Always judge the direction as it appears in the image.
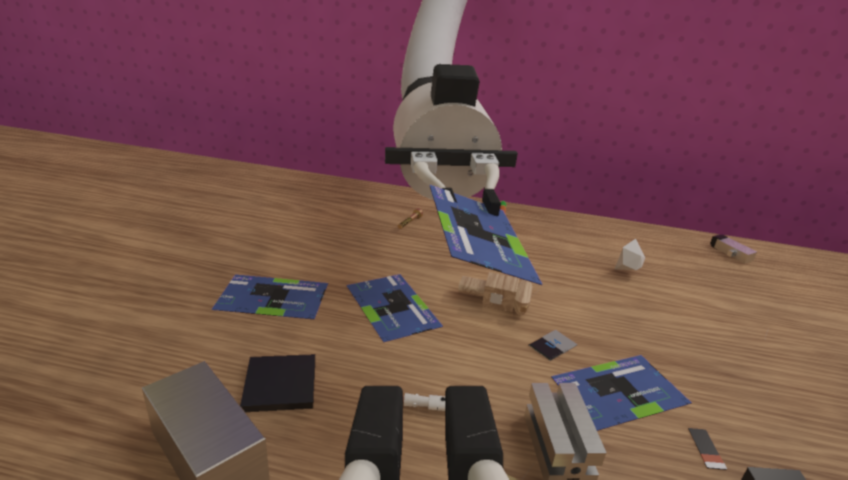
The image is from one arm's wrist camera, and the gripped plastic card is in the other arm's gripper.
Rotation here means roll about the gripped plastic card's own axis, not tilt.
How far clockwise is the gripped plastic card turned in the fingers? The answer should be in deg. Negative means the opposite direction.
19
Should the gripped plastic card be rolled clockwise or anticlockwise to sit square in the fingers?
anticlockwise
